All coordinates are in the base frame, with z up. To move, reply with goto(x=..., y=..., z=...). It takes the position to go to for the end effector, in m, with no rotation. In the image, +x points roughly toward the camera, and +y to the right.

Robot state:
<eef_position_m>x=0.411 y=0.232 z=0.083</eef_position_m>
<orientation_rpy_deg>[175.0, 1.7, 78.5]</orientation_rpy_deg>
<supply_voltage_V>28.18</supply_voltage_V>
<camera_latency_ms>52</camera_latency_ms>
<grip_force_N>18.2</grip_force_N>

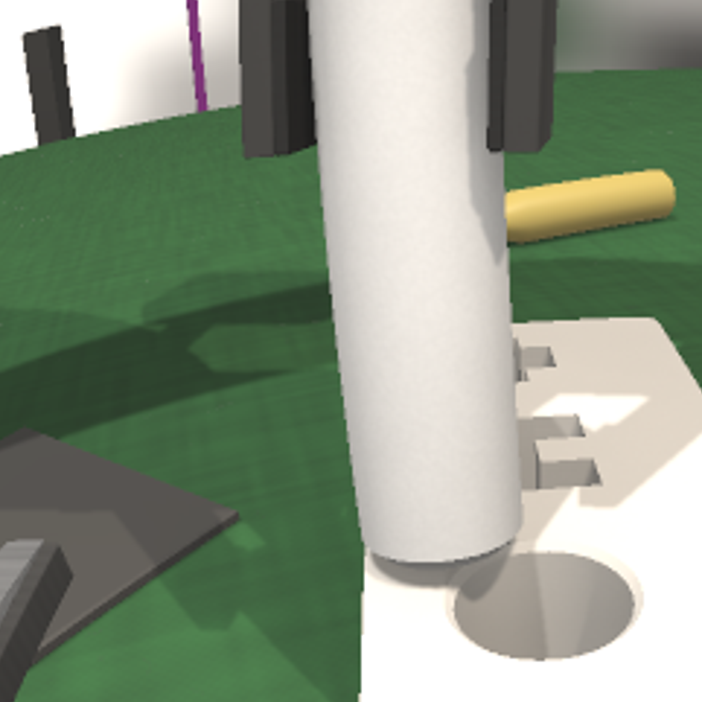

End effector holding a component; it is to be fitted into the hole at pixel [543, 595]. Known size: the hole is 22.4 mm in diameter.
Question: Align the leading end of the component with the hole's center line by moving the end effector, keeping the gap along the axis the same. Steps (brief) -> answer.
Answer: Now at x=0.411 y=0.232 z=0.083
Move by x=0.012 y=0.012 z=0.000
x: 0.411 + 0.012 = 0.423
y: 0.232 + 0.012 = 0.244
z: 0.083 + 0.000 = 0.083
Answer: goto(x=0.423, y=0.244, z=0.083)

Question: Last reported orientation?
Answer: [175.0, 1.7, 78.5]
